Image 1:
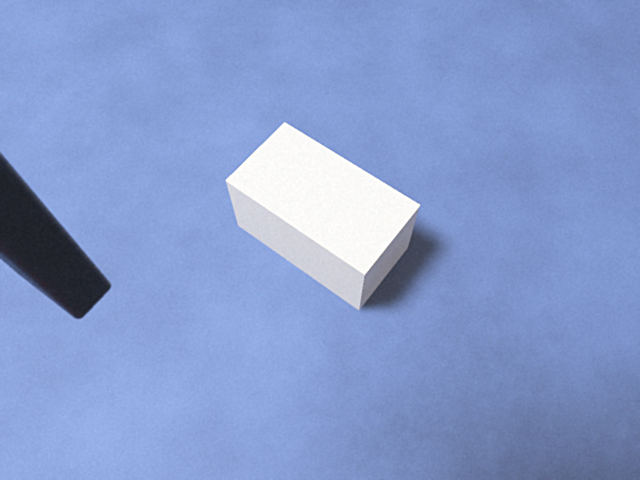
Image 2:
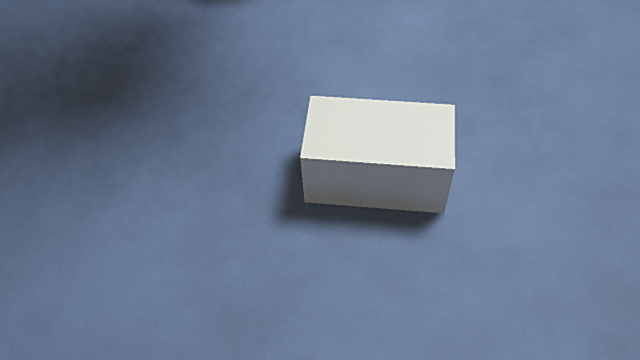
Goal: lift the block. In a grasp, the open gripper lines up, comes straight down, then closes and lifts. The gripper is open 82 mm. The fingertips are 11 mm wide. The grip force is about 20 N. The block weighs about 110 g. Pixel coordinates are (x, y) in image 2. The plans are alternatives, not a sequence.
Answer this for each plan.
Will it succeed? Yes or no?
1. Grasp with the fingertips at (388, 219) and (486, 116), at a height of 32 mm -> No
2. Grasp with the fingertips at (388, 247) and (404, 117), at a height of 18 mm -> Yes
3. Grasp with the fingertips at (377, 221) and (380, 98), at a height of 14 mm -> Yes
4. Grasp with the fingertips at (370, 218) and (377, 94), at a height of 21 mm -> Yes
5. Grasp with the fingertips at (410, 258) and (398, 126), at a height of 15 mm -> Yes
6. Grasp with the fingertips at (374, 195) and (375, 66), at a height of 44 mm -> No
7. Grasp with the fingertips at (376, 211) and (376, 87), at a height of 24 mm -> Yes
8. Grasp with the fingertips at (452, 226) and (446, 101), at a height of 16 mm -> Yes
